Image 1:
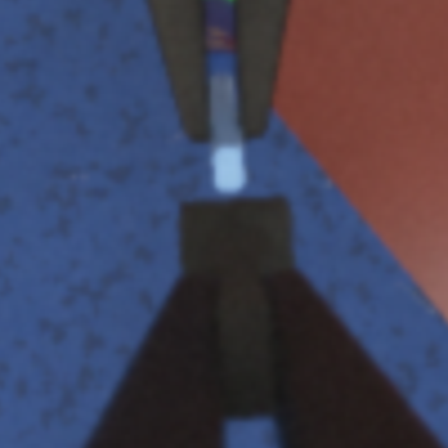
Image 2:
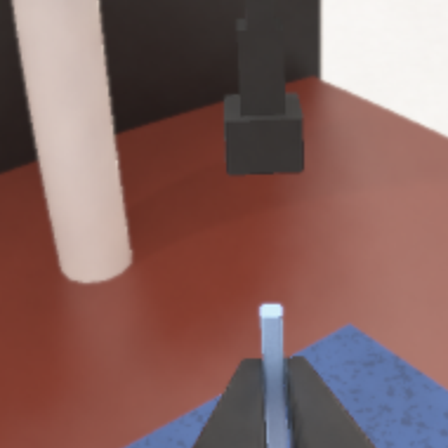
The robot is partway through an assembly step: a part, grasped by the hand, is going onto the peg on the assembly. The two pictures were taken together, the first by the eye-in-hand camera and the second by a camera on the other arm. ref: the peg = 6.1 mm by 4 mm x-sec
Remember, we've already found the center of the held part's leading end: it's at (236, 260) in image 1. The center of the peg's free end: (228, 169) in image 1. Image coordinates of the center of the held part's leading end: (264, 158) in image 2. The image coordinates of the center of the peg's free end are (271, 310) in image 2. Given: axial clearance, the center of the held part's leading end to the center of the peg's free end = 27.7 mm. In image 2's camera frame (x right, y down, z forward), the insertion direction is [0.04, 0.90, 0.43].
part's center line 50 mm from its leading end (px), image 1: (246, 361)
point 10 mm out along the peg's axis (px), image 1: (230, 189)
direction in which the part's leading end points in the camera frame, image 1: [-0.05, -0.16, 0.99]
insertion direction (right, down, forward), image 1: [-0.07, -0.31, 0.95]
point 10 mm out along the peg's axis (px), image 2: (268, 259)
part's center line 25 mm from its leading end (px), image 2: (259, 19)
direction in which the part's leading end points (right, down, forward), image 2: [0.03, 0.83, 0.56]
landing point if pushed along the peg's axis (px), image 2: (270, 302)
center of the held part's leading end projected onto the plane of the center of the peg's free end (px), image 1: (230, 194)
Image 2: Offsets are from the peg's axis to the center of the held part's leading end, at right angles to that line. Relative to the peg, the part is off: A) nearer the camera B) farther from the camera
B
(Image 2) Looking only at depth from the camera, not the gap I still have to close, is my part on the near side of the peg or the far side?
It's on the far side.
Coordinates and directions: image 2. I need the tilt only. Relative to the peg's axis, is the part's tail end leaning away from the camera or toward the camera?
toward
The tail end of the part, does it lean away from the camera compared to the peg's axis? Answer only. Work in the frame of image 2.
no
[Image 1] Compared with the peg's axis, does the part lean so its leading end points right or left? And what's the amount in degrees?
0 degrees
